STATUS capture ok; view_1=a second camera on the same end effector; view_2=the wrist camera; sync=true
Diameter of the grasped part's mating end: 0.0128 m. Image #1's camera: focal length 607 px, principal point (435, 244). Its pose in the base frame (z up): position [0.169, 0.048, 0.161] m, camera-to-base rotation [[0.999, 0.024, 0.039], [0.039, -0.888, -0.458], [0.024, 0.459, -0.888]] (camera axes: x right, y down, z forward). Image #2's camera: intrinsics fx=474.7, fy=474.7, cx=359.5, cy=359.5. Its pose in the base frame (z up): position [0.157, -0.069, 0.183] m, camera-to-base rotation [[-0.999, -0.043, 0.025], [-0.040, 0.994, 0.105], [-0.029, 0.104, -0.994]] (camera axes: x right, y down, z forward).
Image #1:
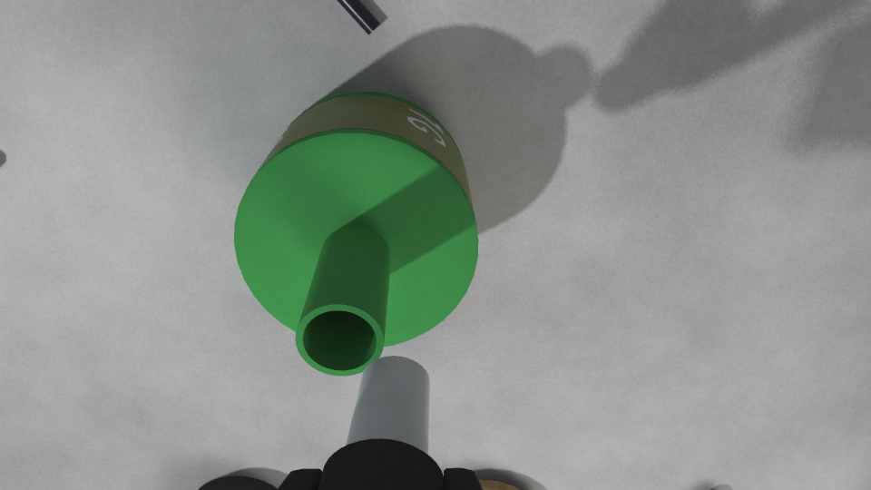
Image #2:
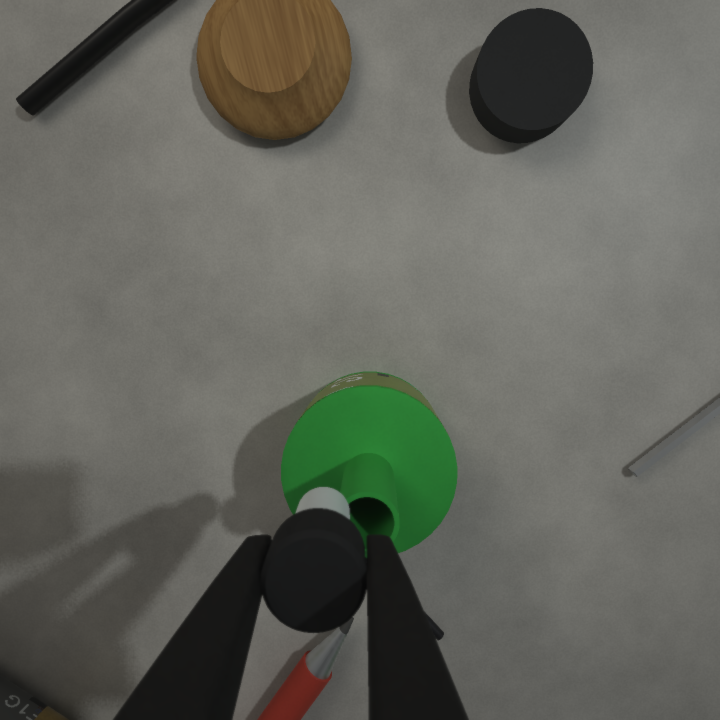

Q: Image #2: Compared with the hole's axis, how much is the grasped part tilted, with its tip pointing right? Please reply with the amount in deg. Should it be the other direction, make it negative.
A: -3
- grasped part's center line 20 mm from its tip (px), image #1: (383, 477)
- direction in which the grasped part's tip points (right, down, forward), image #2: [-0.03, -0.06, 1.00]
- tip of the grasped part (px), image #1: (395, 382)
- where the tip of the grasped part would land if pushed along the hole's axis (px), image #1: (396, 362)
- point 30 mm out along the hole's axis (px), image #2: (364, 597)
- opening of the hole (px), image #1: (339, 341)
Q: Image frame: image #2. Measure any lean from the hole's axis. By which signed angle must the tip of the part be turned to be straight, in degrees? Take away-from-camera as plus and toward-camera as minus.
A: -3°
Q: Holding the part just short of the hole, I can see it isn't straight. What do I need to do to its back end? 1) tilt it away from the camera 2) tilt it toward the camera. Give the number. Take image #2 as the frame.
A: 1
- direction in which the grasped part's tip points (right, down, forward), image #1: [0.03, -0.50, 0.87]
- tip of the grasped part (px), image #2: (323, 512)
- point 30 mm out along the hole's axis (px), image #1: (314, 473)
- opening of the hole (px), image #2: (367, 523)
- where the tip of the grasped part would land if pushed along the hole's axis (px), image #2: (325, 502)
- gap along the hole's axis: 5.5 mm
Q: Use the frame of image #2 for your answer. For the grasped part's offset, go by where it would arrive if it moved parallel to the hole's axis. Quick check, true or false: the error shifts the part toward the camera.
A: True
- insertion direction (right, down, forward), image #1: [-0.02, -0.46, 0.89]
